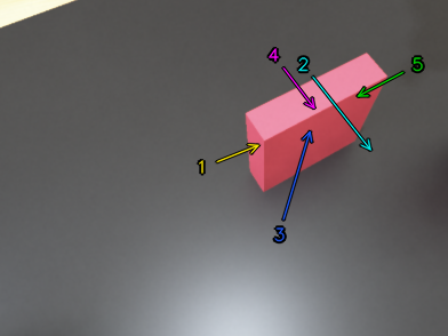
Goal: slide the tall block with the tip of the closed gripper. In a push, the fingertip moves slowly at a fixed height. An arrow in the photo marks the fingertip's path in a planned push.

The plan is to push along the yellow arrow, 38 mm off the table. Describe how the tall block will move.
It slides along with almost no turn.

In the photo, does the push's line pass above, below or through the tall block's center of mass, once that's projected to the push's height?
Through it

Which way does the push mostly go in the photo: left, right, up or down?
right
